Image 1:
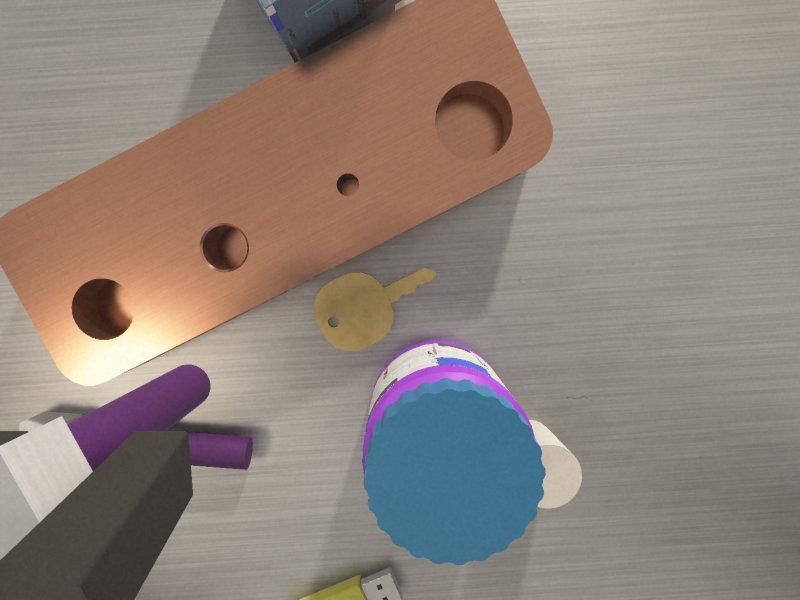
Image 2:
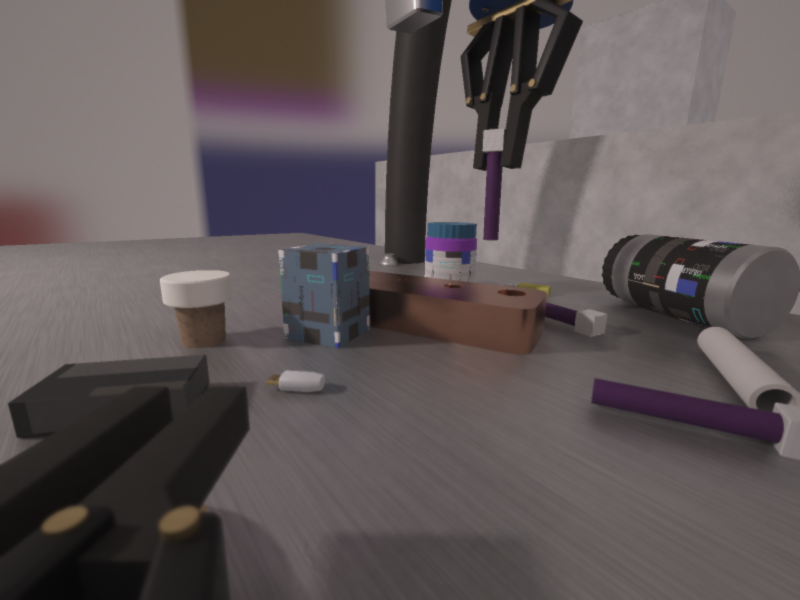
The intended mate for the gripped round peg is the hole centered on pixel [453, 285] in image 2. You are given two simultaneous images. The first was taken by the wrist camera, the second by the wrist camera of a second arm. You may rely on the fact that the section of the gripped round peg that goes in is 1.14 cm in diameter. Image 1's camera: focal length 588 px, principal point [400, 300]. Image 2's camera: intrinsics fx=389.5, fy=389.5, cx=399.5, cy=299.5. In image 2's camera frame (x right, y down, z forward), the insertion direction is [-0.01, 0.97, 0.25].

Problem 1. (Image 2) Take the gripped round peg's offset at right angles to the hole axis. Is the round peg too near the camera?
No
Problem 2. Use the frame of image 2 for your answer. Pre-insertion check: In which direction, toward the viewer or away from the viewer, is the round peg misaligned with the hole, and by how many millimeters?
Away from the viewer, 24.9 mm
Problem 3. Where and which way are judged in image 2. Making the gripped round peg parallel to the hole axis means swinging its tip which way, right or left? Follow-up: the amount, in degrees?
Left, 0.8 degrees
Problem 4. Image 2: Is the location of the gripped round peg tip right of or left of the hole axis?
Right
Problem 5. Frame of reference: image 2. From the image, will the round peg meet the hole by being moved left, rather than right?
Yes
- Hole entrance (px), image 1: [224, 247]
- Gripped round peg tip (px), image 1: [188, 385]
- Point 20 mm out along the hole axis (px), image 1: [202, 247]
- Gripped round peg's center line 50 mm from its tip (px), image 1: [89, 449]
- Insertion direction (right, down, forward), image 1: [0.00, -0.09, 1.00]
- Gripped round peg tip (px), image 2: [490, 239]
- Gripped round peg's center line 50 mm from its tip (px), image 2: [494, 171]
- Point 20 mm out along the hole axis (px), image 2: [454, 258]
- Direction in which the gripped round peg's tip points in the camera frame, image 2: [0.00, 0.97, 0.25]
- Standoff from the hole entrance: 32.3 mm
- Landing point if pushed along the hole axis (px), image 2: [487, 280]
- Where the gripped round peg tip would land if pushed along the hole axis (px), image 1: [225, 361]
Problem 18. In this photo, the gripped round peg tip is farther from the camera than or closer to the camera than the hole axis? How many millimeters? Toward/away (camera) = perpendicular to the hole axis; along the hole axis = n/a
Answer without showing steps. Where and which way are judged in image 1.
Farther, 12.1 mm
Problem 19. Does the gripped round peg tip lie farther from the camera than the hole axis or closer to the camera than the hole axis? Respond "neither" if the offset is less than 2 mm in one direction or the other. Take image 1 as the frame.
Farther
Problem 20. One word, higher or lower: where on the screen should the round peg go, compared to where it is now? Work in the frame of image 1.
higher
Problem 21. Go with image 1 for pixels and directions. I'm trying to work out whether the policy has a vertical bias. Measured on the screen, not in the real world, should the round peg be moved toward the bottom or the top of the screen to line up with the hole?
Top
